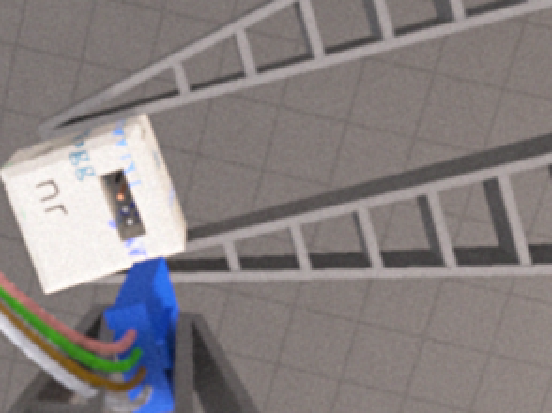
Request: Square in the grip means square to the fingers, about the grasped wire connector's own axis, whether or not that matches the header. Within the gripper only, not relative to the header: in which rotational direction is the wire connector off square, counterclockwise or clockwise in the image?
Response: Counterclockwise
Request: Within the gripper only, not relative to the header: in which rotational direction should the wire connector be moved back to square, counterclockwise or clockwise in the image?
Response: Clockwise
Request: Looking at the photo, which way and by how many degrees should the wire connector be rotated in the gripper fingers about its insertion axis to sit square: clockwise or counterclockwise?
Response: clockwise, 20.0°
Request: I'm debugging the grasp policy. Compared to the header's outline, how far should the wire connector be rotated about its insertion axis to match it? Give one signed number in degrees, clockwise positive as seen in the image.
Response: -3.7°
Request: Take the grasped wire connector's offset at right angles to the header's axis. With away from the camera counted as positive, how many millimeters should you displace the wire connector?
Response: -5 mm
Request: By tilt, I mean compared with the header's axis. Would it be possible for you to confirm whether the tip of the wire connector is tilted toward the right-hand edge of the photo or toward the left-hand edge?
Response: It is tilted toward the right-hand edge.
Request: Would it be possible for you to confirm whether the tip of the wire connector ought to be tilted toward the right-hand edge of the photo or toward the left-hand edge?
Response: It ought to be tilted toward the left-hand edge.
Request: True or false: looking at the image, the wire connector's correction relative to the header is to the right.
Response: False
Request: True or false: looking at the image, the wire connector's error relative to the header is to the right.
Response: True
